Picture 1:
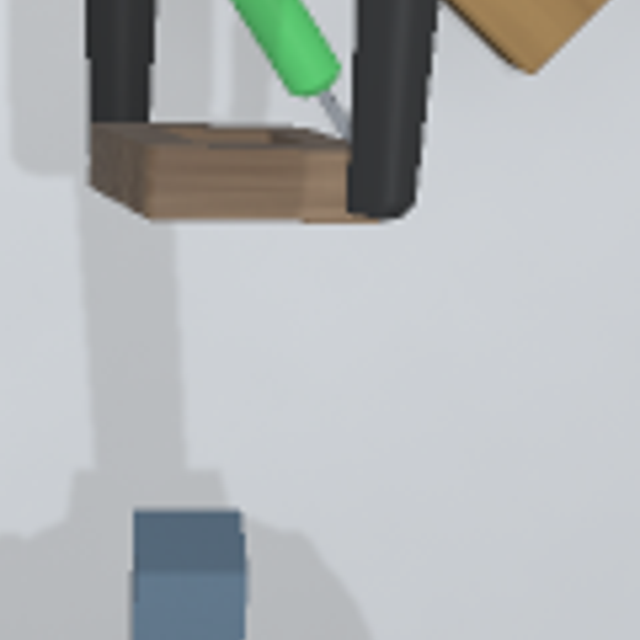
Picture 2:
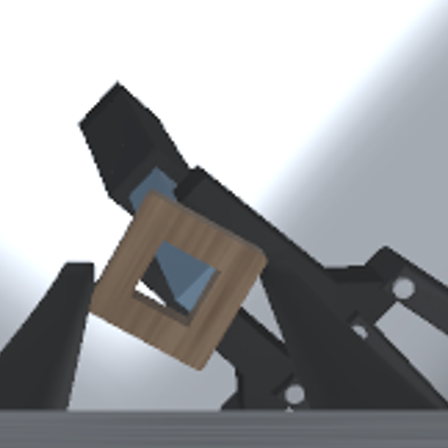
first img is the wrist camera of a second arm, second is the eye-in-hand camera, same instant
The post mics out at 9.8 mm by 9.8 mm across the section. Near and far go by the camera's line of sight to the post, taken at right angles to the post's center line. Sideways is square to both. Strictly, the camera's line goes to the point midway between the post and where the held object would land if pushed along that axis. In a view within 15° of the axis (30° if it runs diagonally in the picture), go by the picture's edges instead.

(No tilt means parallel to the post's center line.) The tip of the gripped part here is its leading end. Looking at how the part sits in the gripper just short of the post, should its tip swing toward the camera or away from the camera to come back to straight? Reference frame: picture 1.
Its tip should swing 16° away from the camera.
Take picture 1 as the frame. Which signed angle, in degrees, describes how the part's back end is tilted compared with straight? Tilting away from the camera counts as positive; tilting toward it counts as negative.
+16°
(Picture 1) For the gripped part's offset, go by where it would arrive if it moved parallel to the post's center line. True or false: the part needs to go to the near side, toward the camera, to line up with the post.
True
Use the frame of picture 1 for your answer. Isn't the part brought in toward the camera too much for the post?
No
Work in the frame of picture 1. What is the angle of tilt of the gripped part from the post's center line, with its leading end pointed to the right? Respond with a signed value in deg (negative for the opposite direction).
0
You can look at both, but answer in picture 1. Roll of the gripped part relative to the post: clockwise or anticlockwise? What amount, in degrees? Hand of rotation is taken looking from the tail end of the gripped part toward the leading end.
13° anticlockwise
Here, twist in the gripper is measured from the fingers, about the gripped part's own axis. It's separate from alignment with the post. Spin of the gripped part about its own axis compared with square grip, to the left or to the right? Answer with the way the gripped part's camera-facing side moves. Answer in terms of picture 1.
Left
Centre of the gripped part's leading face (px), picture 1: [229, 203]
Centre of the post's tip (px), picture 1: [189, 541]
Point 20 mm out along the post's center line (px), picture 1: [198, 343]
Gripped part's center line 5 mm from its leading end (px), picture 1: [232, 150]
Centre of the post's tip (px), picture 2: [211, 296]
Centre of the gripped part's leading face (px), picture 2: [175, 275]
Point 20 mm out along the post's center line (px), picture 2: [237, 347]
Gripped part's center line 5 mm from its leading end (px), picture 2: [175, 282]
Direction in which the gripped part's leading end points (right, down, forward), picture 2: [0.00, -0.20, 0.98]
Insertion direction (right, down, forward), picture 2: [-0.19, -0.40, 0.90]
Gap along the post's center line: 23.4 mm
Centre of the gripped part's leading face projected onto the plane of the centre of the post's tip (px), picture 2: [149, 220]
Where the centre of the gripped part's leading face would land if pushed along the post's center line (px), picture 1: [219, 420]
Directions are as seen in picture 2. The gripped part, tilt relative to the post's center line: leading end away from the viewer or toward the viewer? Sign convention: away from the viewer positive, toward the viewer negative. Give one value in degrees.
16
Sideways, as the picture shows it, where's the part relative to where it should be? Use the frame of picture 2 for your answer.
Too far left
